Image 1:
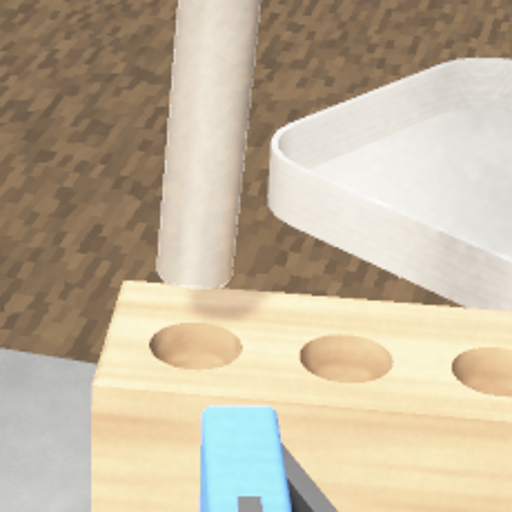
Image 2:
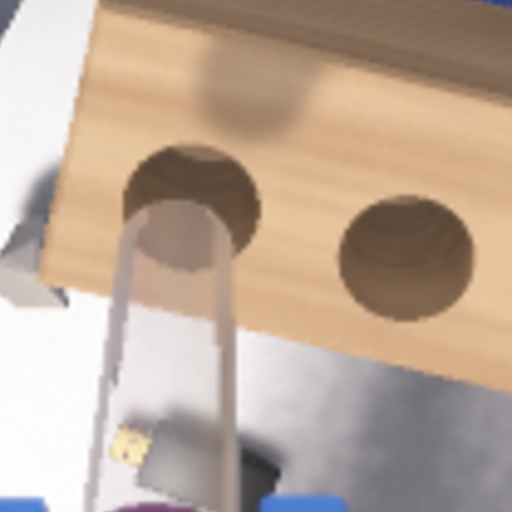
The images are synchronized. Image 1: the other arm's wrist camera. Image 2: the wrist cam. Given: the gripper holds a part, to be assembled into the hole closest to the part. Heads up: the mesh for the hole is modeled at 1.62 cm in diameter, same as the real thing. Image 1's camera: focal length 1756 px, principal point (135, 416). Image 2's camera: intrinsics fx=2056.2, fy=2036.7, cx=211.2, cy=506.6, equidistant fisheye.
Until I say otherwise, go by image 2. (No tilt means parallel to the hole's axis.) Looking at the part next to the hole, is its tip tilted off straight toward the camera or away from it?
Its tip is tilted off away from the camera.
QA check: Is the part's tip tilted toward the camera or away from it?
The tip is tilted 3° away from the camera.
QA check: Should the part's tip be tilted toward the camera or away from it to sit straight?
The tip should be tilted 3° toward the camera.
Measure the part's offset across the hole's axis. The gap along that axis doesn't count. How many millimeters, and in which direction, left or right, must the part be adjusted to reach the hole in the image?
0.8 mm, right
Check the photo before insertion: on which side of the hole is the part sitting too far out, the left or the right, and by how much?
The left, 0.8 mm
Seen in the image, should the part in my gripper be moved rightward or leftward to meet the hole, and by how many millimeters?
Rightward, 0.8 mm
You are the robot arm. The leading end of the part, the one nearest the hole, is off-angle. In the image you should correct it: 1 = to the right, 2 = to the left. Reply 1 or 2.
1
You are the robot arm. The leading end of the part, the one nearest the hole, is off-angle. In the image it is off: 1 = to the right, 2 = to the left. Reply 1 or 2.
2
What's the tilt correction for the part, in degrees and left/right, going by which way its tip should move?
3° right
